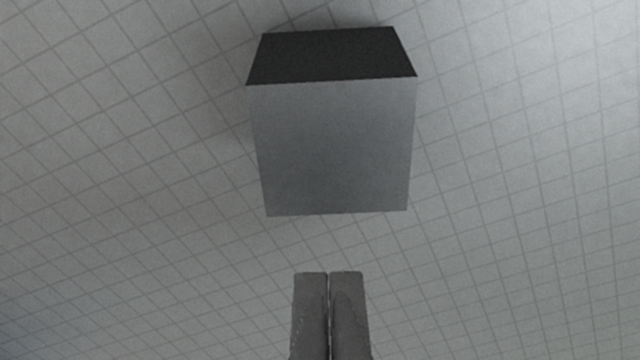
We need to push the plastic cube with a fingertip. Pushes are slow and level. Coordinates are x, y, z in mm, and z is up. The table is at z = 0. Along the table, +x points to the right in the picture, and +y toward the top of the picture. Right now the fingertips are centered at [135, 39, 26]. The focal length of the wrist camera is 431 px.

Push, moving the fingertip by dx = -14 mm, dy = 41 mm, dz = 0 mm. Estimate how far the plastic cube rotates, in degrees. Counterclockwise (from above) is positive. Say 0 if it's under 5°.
-26

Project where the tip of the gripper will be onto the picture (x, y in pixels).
[270, 169]

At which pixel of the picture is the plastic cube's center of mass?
[331, 118]

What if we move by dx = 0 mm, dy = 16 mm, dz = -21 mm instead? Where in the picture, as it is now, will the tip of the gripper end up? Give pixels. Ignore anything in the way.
[327, 199]
